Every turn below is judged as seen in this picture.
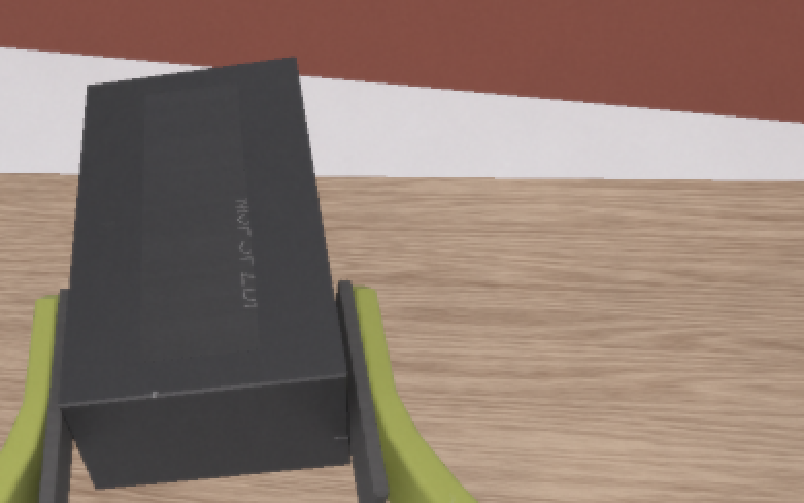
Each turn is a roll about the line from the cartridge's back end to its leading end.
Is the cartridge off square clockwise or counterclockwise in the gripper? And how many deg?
7 deg counterclockwise

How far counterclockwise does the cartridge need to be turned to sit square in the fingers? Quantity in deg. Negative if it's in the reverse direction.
-7
